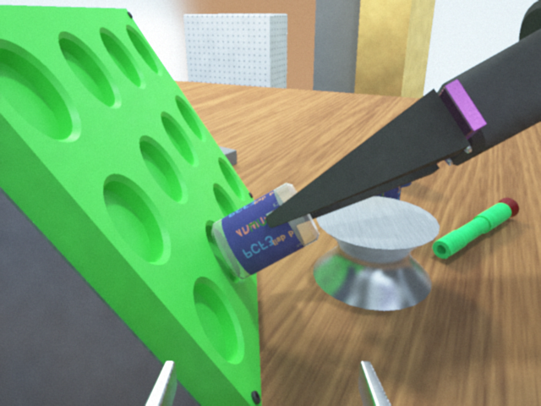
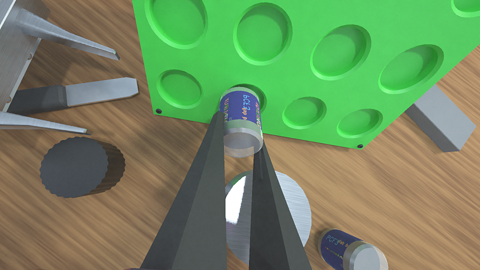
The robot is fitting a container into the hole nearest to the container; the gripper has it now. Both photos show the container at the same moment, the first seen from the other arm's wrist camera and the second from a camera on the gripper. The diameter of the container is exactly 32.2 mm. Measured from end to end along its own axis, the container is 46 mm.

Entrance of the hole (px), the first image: [225, 251]
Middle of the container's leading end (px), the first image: [226, 252]
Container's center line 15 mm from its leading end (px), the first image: [251, 238]
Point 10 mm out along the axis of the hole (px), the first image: [242, 242]
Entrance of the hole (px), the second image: [244, 103]
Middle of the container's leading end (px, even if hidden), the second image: [239, 101]
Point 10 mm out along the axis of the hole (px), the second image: [244, 110]
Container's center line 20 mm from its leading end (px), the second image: [239, 118]
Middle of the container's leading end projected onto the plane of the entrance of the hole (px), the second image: [239, 100]
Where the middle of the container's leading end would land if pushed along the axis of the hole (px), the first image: [223, 254]

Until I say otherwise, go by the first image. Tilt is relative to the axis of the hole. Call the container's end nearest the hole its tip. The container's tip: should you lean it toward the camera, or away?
away

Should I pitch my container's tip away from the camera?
Yes.

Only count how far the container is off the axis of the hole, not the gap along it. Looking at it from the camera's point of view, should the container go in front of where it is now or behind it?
behind

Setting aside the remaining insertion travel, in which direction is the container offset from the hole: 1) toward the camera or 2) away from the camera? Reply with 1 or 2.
1
